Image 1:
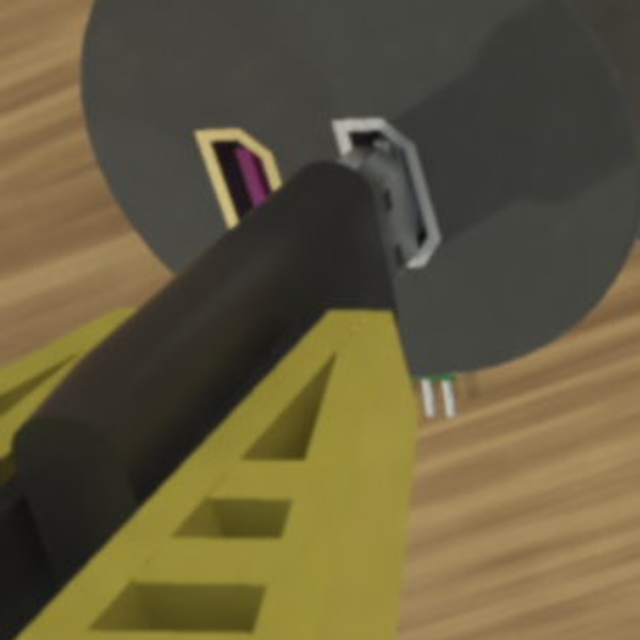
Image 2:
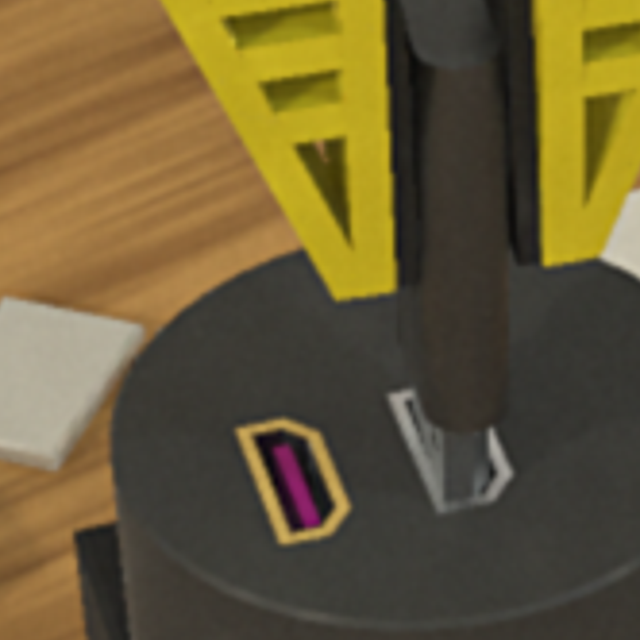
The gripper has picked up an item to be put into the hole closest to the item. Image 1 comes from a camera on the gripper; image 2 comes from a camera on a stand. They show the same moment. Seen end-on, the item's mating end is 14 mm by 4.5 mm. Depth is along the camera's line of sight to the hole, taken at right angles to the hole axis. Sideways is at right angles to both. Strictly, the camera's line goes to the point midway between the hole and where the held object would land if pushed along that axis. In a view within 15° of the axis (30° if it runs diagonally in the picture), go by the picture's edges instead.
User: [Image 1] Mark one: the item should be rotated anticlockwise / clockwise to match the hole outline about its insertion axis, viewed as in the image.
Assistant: anticlockwise
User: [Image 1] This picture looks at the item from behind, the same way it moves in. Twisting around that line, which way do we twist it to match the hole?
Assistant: Counterclockwise.
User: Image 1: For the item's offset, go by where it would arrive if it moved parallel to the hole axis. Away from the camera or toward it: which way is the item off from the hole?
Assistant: away
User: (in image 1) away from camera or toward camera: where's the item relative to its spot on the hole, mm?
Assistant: away from camera, 1.2 mm
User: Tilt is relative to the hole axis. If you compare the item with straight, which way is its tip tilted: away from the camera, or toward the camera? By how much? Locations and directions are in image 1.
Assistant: Away from the camera, 3 degrees
